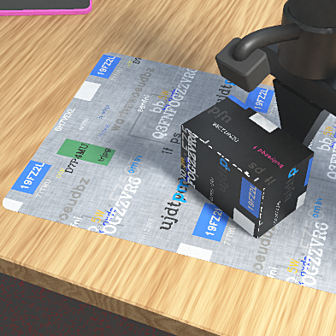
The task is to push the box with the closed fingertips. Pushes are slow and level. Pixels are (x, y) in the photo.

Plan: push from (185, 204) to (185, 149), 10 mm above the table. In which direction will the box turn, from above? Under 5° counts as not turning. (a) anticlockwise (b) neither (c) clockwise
c

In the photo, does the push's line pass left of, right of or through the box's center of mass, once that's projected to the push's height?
Left of it
